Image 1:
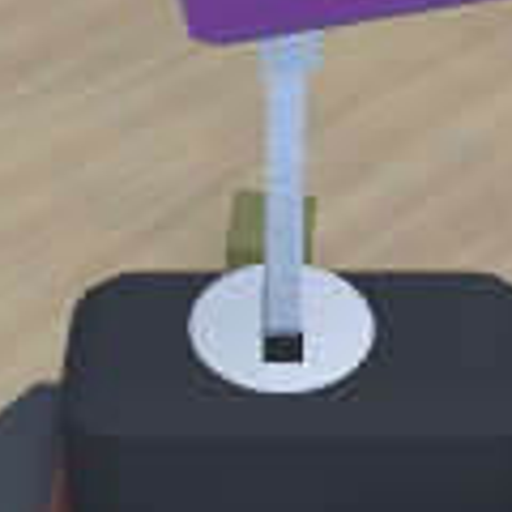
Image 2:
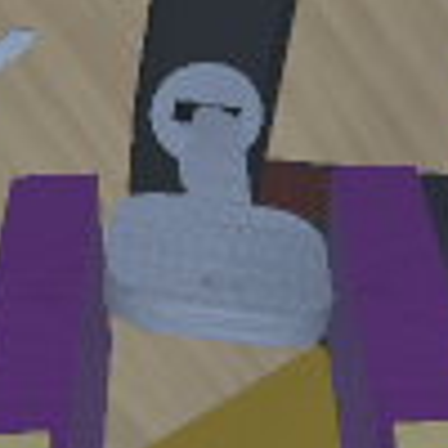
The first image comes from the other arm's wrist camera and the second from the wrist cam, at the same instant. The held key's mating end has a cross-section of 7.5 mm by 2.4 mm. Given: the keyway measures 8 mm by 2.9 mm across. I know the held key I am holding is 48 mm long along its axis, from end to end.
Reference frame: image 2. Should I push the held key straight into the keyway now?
Yes. It's lined up and straight, so slide it straight in.
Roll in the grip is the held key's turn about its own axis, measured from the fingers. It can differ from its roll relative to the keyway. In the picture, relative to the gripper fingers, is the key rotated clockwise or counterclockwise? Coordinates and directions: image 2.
It's rotated clockwise.
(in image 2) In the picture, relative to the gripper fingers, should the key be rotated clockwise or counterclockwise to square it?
It should be rotated counterclockwise.
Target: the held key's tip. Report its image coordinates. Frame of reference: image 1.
(281, 323)
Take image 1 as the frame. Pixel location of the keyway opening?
(281, 324)
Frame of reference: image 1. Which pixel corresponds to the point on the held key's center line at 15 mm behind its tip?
(284, 157)
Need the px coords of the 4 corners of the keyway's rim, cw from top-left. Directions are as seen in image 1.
(261, 287), (300, 287), (303, 363), (262, 363)
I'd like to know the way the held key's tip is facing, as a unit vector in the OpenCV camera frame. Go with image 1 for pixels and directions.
[0.00, 0.88, 0.47]
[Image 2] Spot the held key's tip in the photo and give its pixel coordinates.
(207, 115)
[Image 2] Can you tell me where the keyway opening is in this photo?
(206, 114)
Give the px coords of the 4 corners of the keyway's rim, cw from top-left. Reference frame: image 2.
(175, 99), (241, 108), (237, 130), (172, 121)
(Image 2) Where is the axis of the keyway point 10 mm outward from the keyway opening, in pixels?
(208, 148)
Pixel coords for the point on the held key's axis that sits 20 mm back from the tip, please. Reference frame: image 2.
(212, 188)
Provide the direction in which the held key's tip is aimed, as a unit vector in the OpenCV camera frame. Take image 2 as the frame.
[-0.04, -0.50, 0.86]
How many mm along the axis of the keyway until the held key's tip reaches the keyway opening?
0.2 mm
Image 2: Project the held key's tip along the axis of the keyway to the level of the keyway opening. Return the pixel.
(207, 114)
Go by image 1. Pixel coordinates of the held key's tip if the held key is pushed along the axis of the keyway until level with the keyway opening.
(281, 325)
